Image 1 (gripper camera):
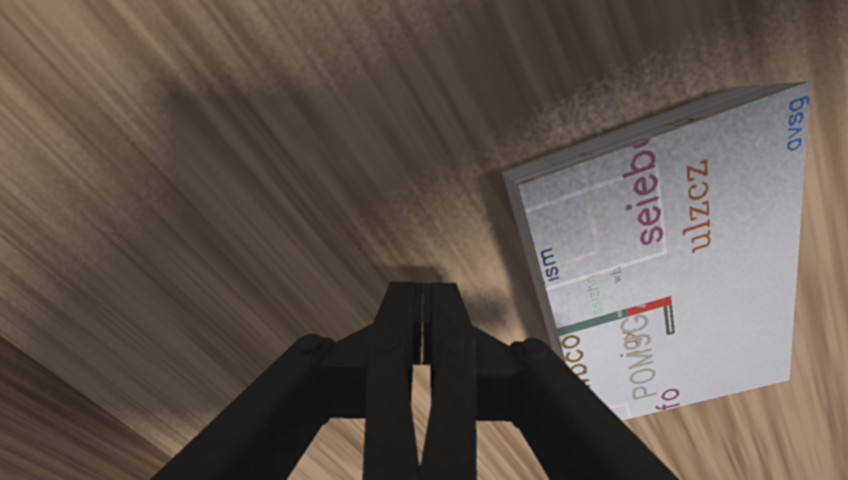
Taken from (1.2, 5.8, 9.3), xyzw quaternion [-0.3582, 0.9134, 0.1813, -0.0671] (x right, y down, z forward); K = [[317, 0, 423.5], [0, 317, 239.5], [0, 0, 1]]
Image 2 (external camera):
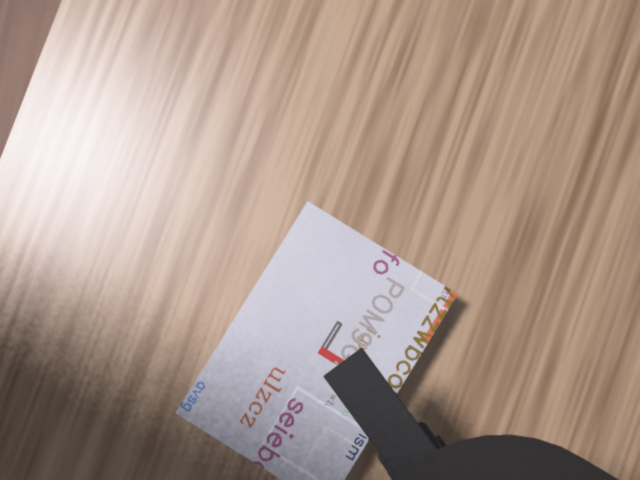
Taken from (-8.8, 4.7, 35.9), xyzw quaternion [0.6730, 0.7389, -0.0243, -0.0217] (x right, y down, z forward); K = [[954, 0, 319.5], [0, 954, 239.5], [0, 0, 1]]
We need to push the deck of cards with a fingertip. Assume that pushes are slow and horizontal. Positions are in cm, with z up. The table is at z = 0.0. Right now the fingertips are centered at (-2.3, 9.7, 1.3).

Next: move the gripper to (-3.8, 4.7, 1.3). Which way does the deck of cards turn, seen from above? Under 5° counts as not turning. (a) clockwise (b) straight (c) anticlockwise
a

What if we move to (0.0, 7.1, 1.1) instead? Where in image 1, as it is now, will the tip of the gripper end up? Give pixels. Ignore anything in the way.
(423, 180)

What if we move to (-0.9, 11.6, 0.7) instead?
(350, 300)

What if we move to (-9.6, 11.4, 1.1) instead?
(534, 438)
